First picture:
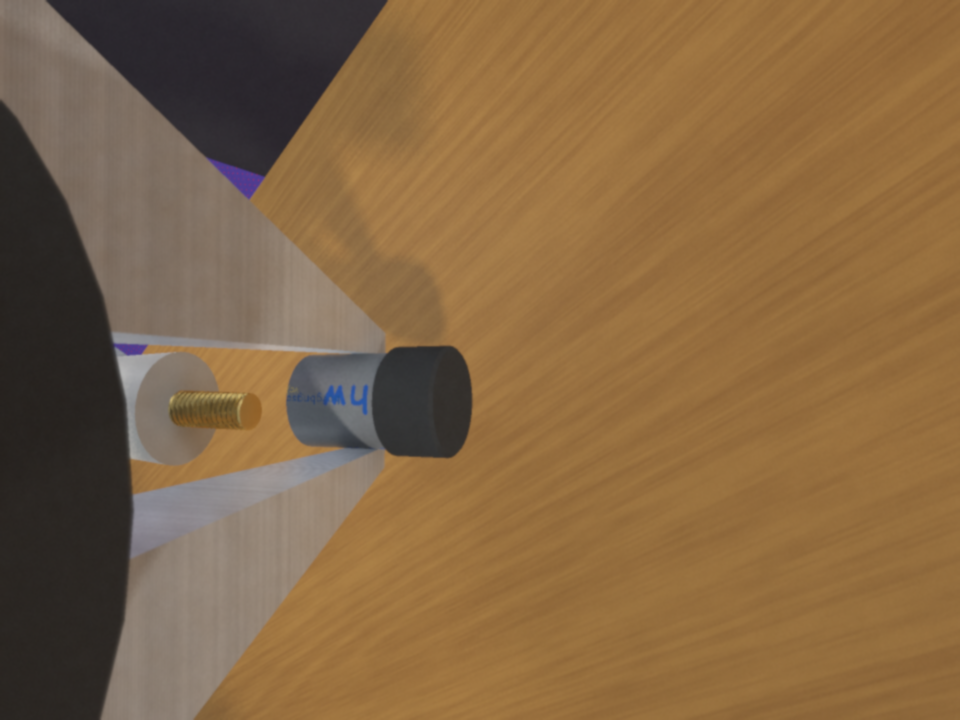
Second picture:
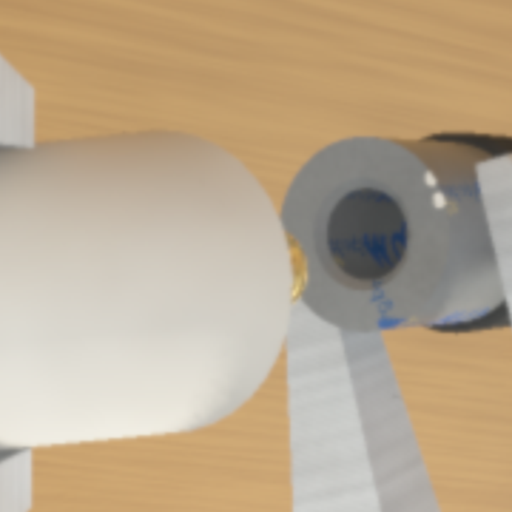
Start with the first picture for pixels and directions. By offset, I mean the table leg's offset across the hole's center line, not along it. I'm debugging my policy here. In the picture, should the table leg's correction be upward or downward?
Upward

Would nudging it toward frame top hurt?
No

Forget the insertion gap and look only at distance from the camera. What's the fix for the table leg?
Move it away from the camera.

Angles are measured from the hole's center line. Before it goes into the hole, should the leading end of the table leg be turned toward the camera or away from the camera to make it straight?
toward
